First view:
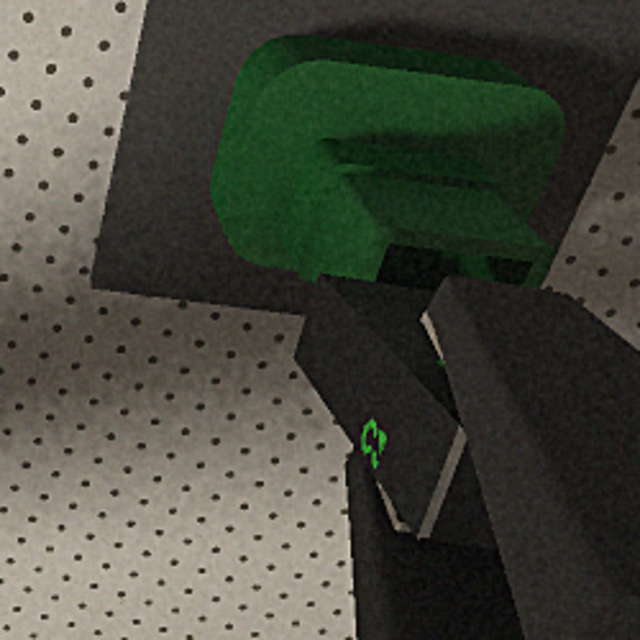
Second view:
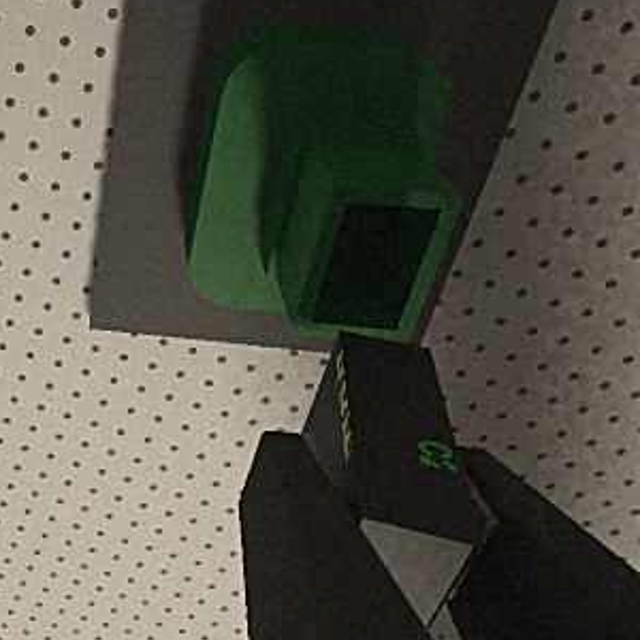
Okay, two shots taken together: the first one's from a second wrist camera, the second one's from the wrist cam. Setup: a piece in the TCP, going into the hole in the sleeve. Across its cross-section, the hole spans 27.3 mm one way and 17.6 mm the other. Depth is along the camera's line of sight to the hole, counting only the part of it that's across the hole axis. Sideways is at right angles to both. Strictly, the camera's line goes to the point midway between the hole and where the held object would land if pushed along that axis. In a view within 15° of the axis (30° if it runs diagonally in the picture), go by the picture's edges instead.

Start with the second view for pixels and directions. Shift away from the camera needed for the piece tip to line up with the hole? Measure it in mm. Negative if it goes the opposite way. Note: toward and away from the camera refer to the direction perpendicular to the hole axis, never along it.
-15.0

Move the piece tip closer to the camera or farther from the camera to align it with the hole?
closer

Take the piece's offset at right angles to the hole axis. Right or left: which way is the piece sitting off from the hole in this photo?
left

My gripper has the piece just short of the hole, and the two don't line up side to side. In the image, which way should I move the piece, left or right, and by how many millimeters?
Right, 11.5 mm

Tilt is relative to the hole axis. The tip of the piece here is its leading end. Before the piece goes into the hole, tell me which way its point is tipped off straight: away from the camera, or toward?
Away

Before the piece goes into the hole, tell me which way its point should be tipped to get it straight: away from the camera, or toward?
Toward

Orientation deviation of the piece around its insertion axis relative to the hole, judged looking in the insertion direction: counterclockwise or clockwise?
clockwise

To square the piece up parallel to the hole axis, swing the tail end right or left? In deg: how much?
right, 7°
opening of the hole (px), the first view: [444, 293]
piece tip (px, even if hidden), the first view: [376, 325]
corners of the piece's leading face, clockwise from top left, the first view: [321, 276], [457, 298], [430, 373], [297, 352]
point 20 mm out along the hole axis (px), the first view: [488, 351]
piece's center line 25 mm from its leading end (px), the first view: [438, 391]
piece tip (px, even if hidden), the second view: [361, 391]
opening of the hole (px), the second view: [372, 268]
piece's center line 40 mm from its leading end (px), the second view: [378, 523]
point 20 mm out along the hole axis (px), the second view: [398, 316]
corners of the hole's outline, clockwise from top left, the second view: [346, 202], [441, 209], [396, 330], [310, 322]
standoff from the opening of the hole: 17.3 mm
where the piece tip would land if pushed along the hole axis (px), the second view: [342, 346]
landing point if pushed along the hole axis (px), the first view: [347, 277]
